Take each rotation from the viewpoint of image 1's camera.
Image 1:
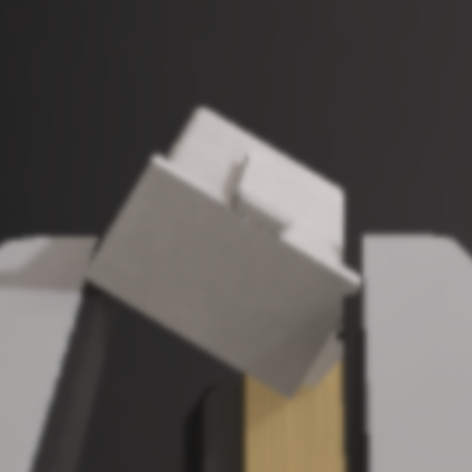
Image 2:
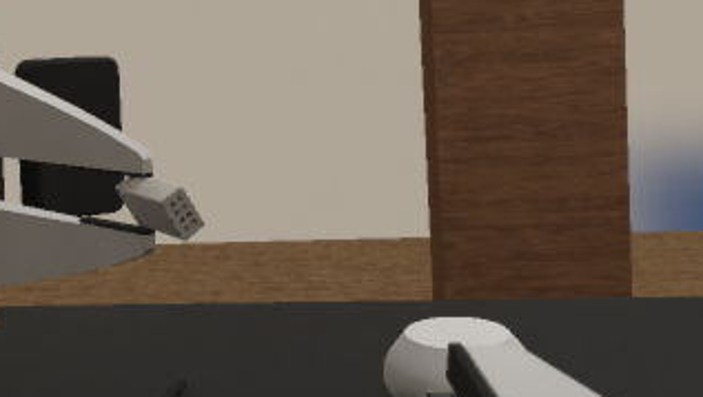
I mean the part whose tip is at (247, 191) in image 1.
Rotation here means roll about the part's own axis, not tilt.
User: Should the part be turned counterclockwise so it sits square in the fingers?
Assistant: Yes
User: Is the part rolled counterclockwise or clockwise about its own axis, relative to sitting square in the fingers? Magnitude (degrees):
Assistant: Clockwise, 31°
